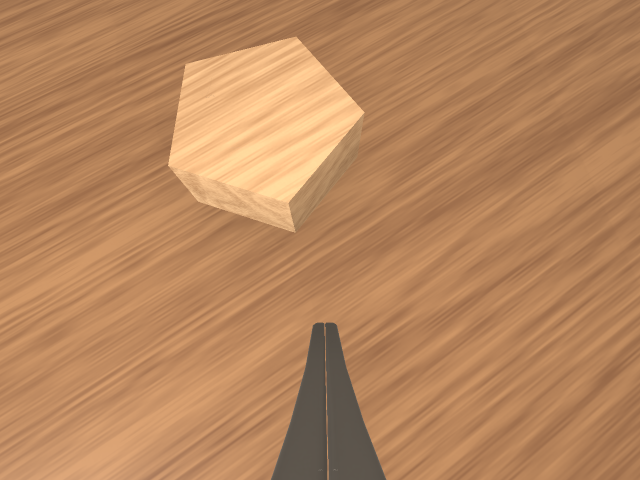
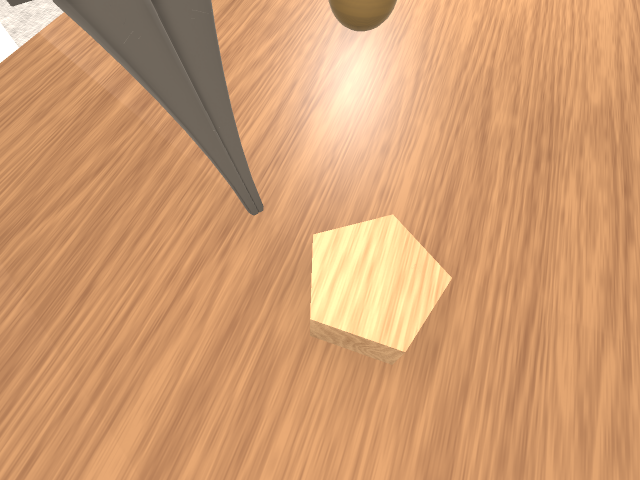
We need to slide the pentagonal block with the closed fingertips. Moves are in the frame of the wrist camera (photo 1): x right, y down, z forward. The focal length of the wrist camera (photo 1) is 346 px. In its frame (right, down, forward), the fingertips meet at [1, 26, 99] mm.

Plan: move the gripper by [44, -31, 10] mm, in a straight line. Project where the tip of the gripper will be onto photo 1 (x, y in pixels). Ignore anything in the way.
[464, 222]

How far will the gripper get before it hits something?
All the way

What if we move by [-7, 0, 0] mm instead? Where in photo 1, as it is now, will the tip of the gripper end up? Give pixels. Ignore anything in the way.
[299, 330]

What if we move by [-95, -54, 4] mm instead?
[6, 146]
